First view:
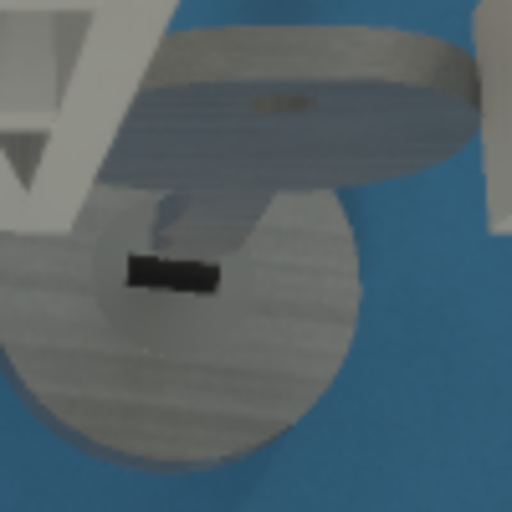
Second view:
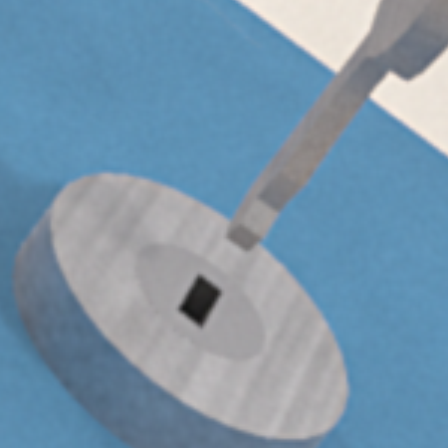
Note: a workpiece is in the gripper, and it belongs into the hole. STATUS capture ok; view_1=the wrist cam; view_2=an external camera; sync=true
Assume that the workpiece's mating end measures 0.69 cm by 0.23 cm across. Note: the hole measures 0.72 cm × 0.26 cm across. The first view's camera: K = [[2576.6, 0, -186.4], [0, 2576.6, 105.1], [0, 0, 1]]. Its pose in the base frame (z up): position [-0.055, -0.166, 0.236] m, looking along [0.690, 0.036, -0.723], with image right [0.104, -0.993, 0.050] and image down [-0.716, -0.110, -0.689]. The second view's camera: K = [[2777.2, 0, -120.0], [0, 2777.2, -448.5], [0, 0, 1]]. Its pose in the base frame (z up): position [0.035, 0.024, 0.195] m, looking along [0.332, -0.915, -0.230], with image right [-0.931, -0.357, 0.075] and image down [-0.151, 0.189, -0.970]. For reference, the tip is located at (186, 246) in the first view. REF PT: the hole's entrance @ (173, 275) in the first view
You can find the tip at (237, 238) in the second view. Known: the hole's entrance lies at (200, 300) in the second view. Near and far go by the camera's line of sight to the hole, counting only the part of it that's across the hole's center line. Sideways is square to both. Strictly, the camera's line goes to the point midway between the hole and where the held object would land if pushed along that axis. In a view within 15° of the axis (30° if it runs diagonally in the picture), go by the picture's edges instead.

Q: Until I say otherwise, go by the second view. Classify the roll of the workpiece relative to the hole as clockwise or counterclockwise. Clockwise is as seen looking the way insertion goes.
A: counterclockwise
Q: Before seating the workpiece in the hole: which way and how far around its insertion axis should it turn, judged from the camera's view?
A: clockwise 7°
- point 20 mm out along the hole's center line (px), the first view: (209, 212)
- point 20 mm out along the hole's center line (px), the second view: (329, 130)
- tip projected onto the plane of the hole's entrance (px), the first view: (174, 267)
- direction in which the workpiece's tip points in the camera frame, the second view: [-0.49, 0.79, 0.36]
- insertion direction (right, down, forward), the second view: [-0.49, 0.79, 0.36]
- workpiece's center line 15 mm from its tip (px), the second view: (336, 109)
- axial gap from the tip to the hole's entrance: 6.9 mm
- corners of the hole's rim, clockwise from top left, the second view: (198, 273), (222, 291), (201, 329), (176, 310)
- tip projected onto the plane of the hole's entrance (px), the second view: (194, 295)
